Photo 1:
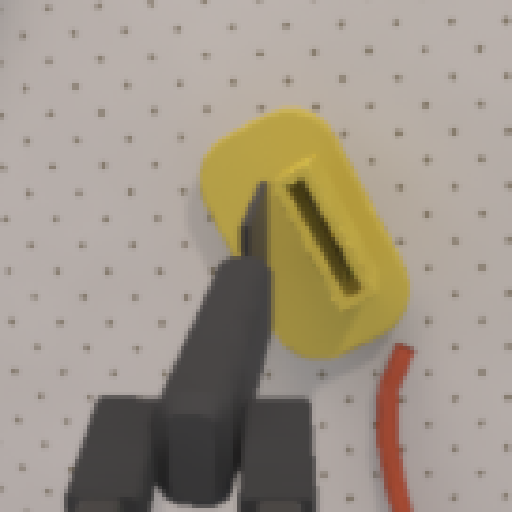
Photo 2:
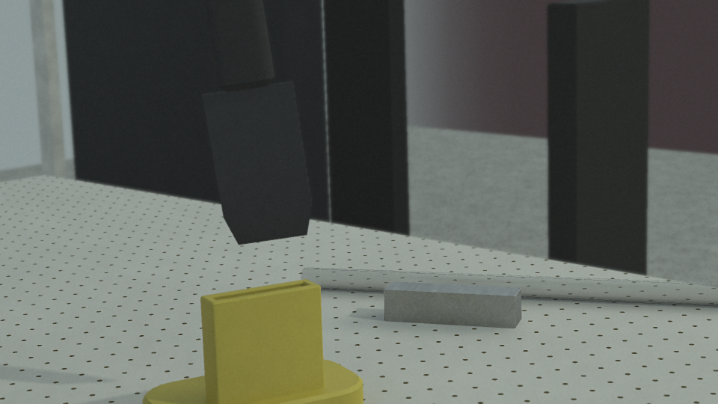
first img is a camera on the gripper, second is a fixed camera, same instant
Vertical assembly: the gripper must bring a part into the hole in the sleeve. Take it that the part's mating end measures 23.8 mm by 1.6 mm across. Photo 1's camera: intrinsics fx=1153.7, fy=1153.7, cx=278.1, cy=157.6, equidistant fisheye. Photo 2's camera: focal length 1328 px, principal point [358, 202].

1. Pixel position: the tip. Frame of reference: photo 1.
[267, 232]

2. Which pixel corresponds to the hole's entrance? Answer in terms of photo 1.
[324, 239]

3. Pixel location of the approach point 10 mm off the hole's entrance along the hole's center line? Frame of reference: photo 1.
[321, 247]

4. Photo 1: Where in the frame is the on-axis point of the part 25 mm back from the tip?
[255, 269]

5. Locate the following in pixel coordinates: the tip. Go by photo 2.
[272, 239]

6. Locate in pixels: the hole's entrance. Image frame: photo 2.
[261, 290]

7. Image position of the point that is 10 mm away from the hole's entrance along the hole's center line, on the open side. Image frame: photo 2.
[259, 253]

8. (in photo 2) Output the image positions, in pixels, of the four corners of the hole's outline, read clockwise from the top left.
[211, 296], [302, 281], [309, 284], [217, 299]

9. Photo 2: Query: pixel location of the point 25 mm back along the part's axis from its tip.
[257, 148]

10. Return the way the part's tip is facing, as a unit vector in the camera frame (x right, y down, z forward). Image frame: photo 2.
[0.15, 0.97, 0.21]

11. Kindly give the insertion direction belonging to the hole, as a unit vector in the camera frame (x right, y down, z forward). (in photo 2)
[0.03, 0.98, 0.19]

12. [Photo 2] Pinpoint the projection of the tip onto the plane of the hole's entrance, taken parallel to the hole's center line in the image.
[274, 280]

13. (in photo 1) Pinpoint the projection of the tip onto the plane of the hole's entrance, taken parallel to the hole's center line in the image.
[273, 224]

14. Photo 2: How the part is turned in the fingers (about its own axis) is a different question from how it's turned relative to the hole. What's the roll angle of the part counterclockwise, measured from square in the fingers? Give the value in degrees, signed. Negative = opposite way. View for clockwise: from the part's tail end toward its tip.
0

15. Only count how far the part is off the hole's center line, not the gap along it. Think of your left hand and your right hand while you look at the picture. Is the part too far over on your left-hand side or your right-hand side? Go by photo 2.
It's too far over on the right-hand side.

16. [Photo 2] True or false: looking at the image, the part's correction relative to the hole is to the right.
False

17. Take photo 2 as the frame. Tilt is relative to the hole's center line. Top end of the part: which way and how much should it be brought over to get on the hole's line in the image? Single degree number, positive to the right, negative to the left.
7°

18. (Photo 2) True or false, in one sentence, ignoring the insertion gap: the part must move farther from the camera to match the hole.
False, it must not move farther from the camera.

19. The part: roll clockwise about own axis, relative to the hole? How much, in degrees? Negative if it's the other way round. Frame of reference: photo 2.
29

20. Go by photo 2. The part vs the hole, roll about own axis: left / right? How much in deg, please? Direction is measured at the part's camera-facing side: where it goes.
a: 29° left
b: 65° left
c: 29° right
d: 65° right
a
